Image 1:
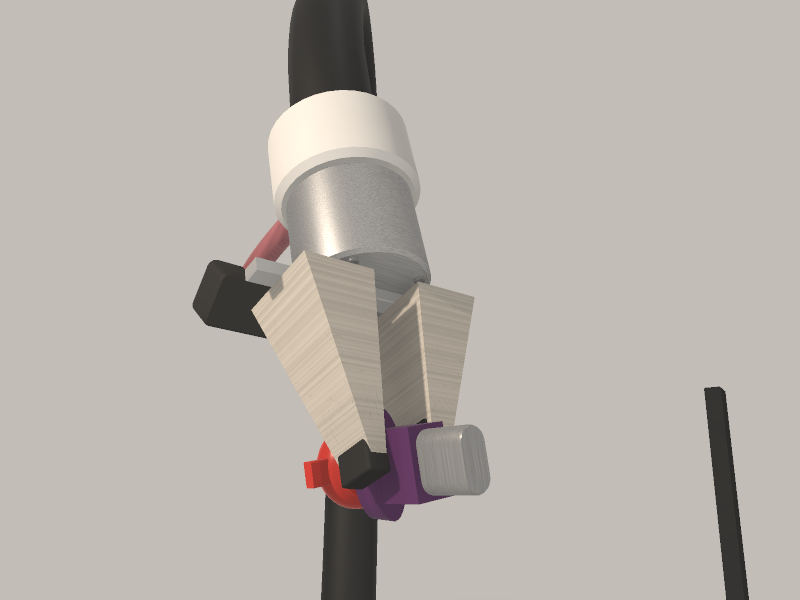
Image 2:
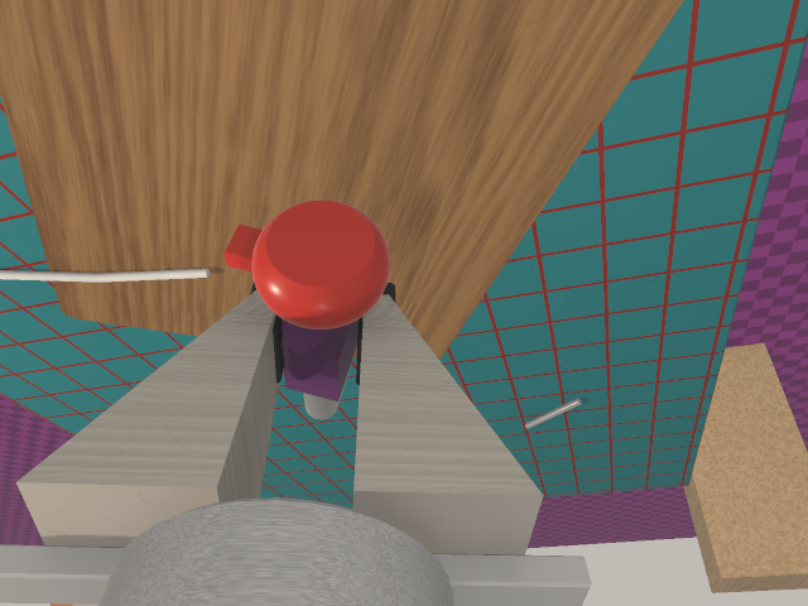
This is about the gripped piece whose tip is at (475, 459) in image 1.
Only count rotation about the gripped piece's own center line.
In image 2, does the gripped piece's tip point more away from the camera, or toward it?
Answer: Away
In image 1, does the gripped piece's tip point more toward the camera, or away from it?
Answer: Toward
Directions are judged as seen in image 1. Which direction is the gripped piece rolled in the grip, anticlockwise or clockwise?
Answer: Anticlockwise
